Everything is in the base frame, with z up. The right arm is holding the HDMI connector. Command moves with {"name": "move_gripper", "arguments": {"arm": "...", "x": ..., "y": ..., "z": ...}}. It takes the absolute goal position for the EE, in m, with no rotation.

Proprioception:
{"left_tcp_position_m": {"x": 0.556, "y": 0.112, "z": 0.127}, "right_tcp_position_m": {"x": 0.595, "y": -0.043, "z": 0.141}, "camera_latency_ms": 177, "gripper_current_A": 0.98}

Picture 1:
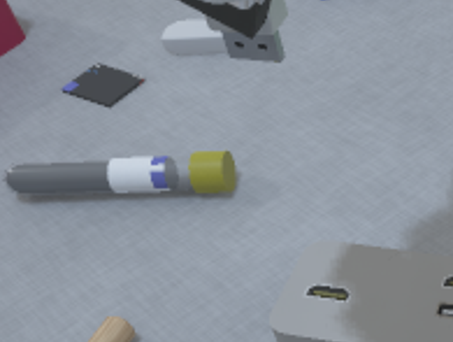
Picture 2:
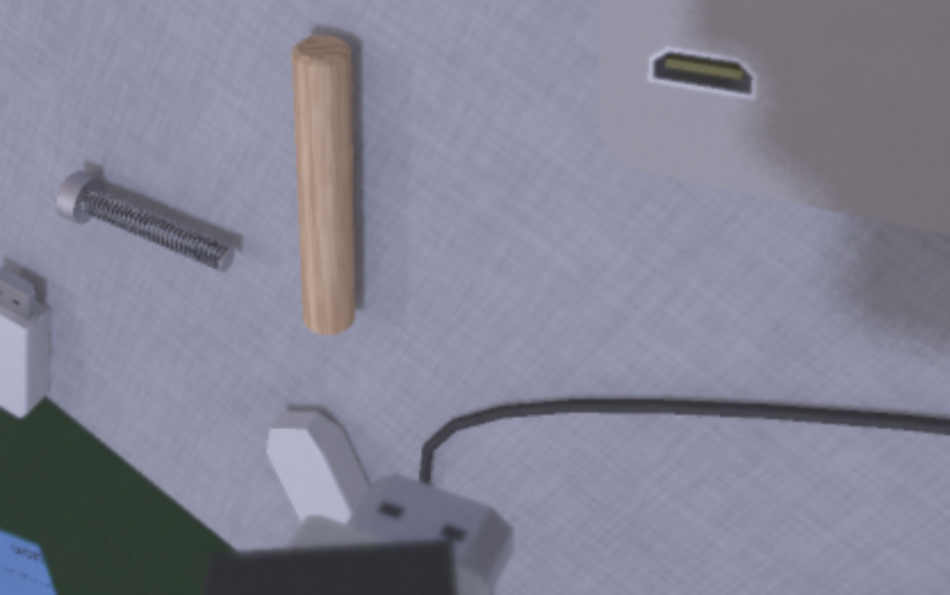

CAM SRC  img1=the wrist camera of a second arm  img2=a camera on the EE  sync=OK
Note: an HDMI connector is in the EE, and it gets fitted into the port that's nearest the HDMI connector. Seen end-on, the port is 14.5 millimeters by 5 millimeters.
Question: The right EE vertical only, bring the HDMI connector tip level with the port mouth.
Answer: {"name": "move_gripper", "arguments": {"arm": "right", "x": 0.595, "y": -0.043, "z": 0.052}}
